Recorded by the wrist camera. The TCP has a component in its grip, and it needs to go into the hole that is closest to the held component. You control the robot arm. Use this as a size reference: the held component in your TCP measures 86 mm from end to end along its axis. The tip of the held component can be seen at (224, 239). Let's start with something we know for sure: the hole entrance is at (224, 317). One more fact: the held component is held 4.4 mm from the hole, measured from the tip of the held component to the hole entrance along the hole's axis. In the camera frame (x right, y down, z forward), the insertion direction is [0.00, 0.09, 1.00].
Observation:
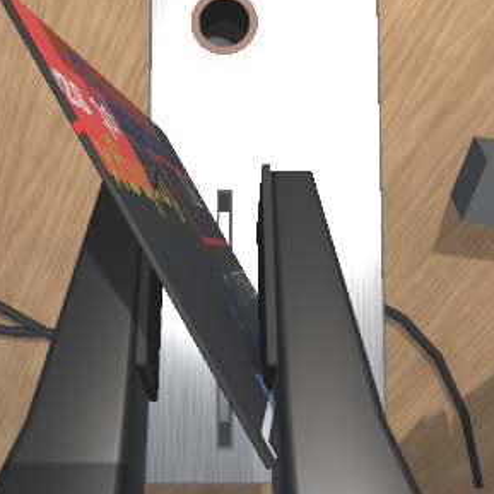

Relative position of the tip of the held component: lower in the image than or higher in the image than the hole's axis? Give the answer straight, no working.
Higher
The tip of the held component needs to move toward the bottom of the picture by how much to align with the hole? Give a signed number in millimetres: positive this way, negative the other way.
+16.8
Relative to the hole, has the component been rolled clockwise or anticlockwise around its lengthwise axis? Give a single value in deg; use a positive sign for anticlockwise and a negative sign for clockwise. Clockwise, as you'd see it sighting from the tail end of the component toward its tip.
+30
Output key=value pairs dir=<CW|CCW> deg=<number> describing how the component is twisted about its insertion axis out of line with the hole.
dir=CCW deg=30
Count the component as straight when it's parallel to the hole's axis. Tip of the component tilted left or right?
Right
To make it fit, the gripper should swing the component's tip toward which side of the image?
Left
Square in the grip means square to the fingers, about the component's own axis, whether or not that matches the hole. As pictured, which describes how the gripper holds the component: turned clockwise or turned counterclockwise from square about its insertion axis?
It's held turned counterclockwise from square.
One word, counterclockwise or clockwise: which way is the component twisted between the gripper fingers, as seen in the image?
counterclockwise
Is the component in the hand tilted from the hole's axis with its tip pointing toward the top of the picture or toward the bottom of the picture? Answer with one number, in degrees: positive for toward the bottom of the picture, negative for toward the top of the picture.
-4
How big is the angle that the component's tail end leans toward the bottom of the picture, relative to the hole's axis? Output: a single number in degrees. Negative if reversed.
+4
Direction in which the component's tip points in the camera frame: [0.11, 0.02, 0.99]
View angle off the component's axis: 6°
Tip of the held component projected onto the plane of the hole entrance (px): (224, 241)
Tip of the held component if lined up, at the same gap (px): (224, 318)
